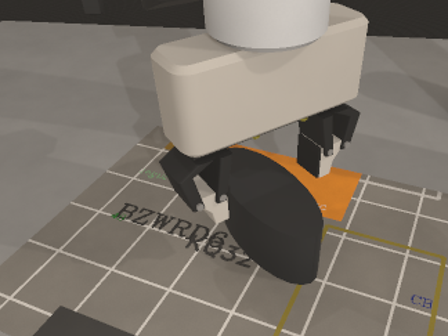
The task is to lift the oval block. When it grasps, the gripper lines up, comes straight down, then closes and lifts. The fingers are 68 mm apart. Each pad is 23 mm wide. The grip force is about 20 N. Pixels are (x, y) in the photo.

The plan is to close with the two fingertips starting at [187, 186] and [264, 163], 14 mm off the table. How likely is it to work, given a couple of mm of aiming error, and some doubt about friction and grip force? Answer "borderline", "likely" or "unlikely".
unlikely
